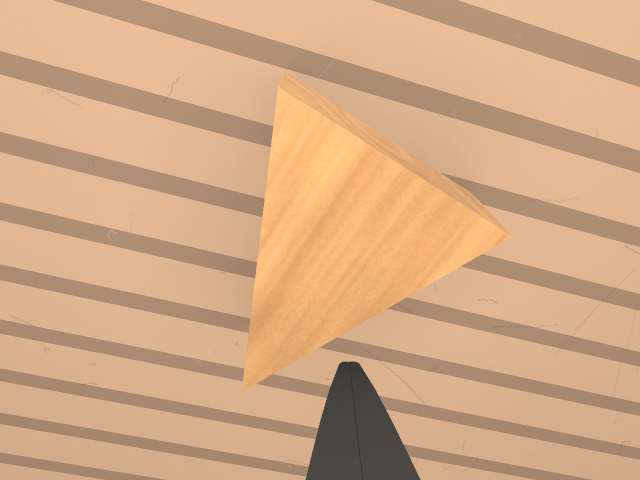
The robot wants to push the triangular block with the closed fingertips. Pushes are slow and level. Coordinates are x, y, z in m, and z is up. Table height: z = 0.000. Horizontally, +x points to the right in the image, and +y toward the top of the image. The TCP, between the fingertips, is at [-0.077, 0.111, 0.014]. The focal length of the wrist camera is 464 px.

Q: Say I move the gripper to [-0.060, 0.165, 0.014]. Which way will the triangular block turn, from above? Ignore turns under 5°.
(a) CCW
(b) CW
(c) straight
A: a

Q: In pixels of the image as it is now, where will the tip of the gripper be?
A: [427, 188]
